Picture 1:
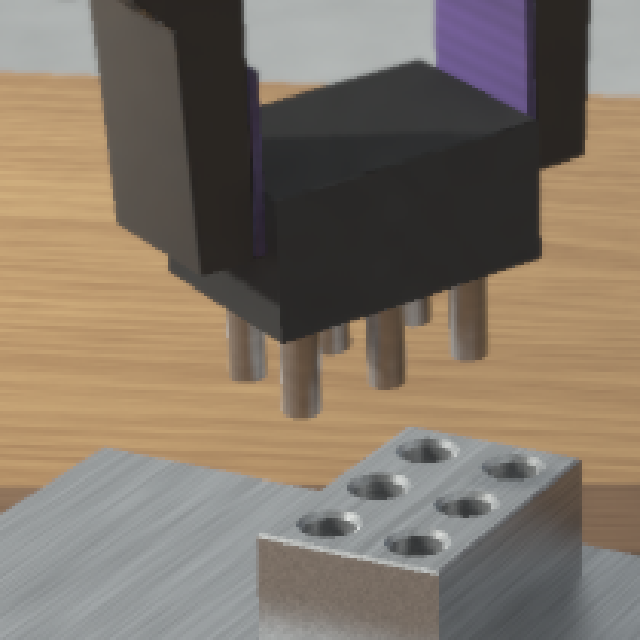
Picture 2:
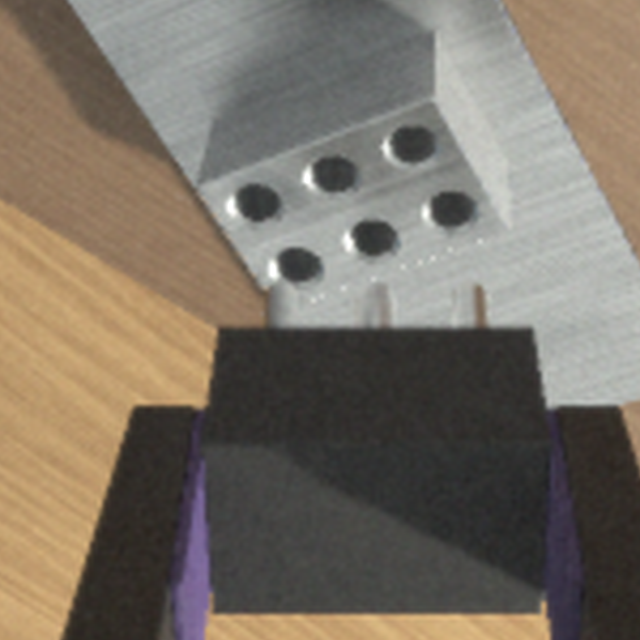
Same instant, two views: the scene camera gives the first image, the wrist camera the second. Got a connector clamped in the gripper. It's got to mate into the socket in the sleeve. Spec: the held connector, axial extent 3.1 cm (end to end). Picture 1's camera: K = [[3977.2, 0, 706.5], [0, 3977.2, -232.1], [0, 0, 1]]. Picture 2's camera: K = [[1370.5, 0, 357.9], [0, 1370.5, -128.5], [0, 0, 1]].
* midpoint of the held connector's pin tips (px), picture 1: (359, 363)
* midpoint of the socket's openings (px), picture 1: (422, 495)
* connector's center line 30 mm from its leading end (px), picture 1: (351, 134)
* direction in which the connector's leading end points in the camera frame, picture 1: [0.00, 0.95, 0.31]
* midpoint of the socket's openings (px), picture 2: (353, 209)
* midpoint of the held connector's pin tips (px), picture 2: (375, 335)
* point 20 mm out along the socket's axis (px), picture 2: (342, 314)
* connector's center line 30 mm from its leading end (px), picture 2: (376, 524)
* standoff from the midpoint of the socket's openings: 15.6 mm
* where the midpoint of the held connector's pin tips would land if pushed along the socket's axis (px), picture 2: (381, 253)
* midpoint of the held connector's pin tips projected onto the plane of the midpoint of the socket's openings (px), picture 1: (361, 483)
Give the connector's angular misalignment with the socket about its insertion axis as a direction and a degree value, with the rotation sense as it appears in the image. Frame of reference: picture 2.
clockwise 26 deg
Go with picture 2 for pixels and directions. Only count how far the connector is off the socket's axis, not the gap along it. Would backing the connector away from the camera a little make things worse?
Yes
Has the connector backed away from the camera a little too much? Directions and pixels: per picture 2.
Yes
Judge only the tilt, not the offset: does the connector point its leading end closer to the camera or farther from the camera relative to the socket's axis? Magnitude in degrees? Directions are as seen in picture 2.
farther, 4°
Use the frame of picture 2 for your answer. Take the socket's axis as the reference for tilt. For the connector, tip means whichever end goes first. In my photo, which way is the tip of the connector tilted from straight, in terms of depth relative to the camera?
Away from the camera
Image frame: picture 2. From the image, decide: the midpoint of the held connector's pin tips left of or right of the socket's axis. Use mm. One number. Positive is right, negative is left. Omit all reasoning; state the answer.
4.4
